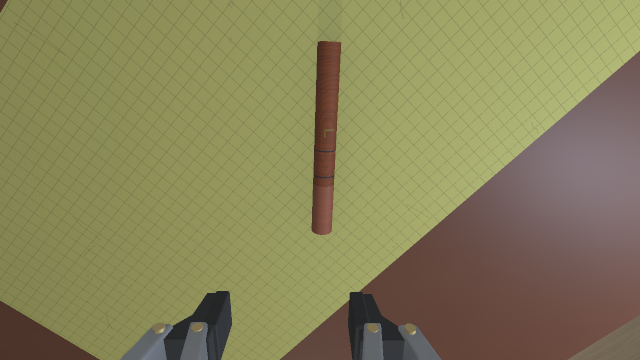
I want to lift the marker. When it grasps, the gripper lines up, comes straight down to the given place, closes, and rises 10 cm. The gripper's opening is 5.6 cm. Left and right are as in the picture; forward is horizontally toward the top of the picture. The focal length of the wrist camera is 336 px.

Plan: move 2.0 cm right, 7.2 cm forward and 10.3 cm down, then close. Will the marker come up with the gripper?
No.

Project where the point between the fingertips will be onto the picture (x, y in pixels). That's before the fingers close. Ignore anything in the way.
[326, 121]

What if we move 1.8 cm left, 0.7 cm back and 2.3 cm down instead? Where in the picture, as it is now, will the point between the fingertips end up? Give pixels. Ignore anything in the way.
[259, 289]

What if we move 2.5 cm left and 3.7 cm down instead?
[250, 265]
